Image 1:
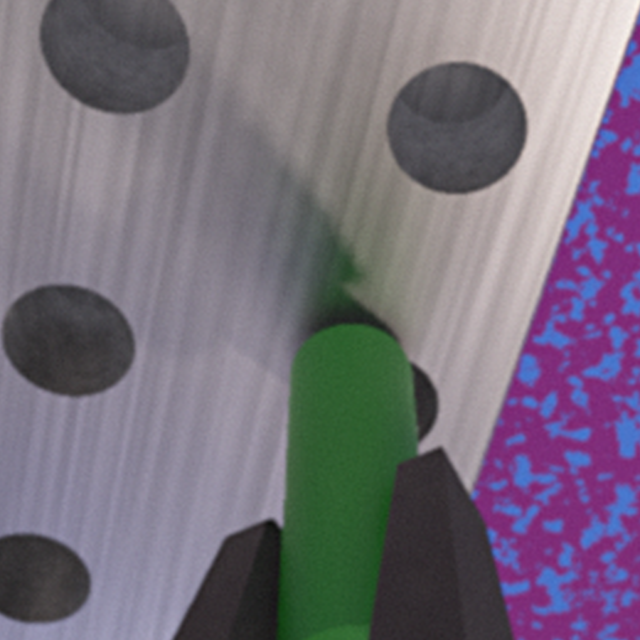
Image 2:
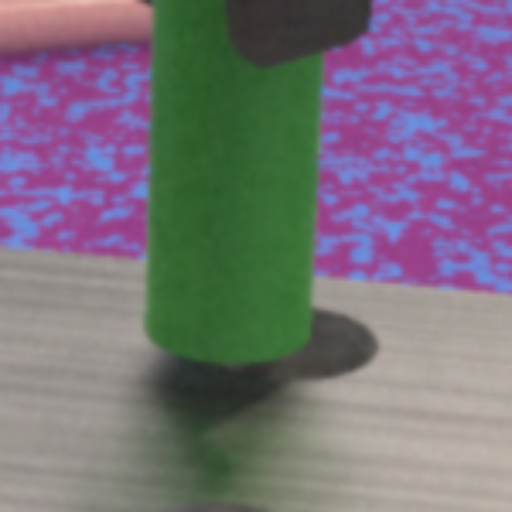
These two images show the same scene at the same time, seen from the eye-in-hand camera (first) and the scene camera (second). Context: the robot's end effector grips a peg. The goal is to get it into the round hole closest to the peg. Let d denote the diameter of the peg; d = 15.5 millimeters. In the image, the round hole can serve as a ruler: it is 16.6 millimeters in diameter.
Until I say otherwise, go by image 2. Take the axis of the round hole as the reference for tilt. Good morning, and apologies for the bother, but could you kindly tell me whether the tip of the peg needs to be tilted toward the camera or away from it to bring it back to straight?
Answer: Away
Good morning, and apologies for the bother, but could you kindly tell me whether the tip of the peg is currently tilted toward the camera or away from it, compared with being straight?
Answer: Toward
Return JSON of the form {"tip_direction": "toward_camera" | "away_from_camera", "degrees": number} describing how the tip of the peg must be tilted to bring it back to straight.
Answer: {"tip_direction": "away_from_camera", "degrees": 2}
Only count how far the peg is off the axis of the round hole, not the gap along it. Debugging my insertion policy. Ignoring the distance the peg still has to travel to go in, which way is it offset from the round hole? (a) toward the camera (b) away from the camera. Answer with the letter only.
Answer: a
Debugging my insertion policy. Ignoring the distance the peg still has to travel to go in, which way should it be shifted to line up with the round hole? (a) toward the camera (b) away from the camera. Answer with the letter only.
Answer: b
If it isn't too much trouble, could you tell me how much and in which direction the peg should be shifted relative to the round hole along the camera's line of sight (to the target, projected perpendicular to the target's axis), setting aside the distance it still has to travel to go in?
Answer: 4 mm away from the camera
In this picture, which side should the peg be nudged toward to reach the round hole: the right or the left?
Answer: It should be nudged toward the right.
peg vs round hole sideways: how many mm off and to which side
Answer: 6 mm, left
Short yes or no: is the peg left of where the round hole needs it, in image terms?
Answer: Yes
